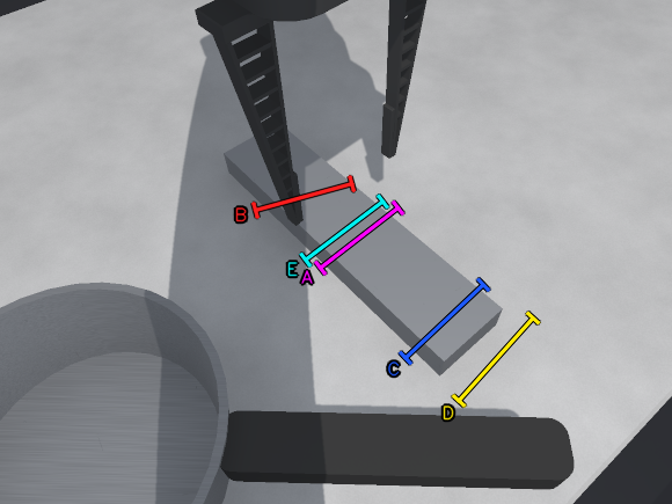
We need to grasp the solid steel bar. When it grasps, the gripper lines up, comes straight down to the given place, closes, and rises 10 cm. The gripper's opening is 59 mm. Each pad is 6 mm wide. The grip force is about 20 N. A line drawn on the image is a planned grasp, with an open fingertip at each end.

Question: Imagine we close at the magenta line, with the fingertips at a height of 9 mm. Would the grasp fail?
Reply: No
